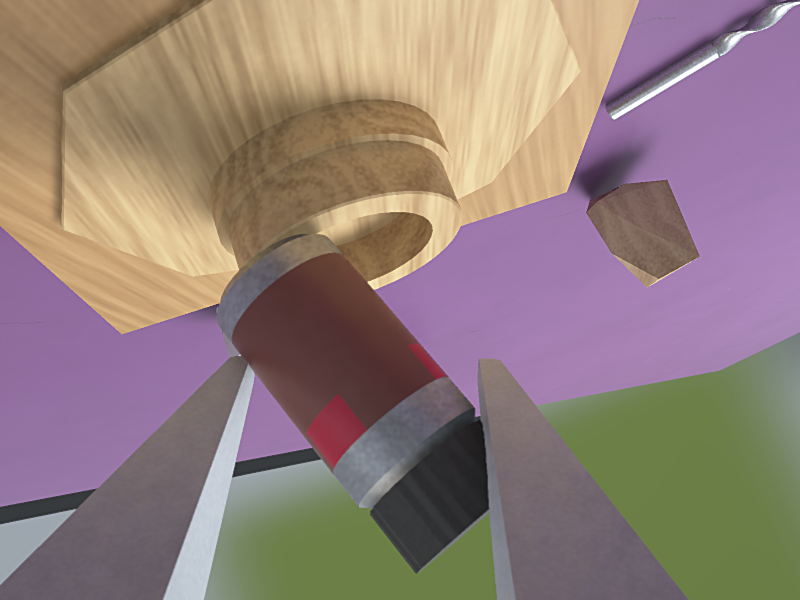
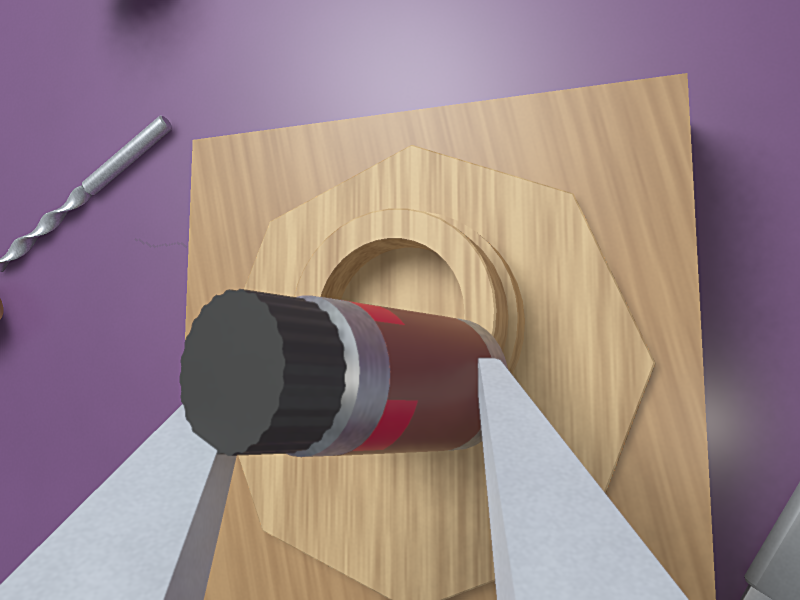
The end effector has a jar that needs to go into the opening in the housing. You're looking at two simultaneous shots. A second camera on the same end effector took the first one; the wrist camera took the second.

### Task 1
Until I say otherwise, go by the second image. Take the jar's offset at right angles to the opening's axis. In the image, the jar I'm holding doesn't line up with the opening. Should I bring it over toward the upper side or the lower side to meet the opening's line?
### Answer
upper
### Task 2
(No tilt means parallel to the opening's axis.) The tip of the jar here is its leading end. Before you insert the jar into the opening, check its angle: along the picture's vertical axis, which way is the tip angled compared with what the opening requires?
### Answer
Up
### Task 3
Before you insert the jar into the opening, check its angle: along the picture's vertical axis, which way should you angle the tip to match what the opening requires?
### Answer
Down
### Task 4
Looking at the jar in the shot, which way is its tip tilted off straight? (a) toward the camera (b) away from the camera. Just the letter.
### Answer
a
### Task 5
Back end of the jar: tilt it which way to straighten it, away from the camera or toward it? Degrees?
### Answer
Toward the camera, 20°
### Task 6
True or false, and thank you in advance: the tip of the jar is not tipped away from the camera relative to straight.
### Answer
True
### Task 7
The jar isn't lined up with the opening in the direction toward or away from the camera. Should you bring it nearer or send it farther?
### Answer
Farther
